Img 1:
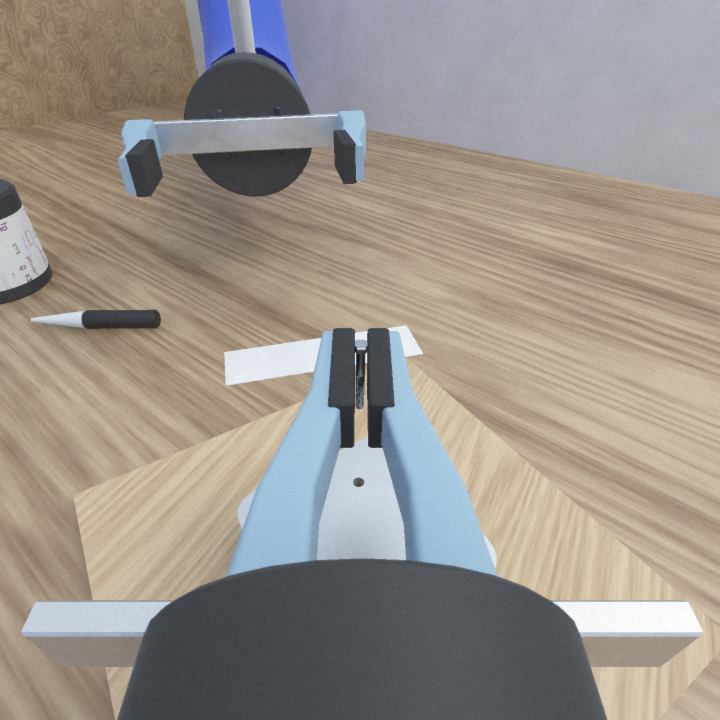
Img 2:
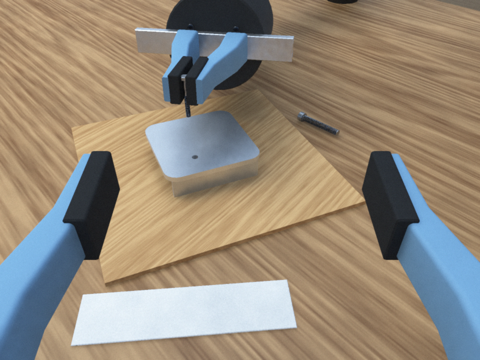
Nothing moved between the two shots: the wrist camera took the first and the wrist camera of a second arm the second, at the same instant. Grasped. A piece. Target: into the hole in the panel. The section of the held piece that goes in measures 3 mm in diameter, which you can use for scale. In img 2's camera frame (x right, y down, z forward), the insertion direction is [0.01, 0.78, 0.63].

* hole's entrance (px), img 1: (358, 482)
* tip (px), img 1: (359, 406)
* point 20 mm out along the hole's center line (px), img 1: (358, 446)
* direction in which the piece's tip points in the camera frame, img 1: [-0.02, 0.77, 0.64]
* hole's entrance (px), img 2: (195, 157)
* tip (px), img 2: (188, 116)
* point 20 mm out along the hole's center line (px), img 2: (192, 132)
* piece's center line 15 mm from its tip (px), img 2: (186, 94)
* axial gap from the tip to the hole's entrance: 34.8 mm
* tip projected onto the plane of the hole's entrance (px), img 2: (192, 161)
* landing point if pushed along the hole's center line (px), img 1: (359, 472)

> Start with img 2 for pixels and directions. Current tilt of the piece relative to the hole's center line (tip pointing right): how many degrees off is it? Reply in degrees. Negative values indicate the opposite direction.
0

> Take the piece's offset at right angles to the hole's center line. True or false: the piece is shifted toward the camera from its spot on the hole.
True

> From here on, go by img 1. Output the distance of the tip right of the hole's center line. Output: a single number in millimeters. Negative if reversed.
0.4
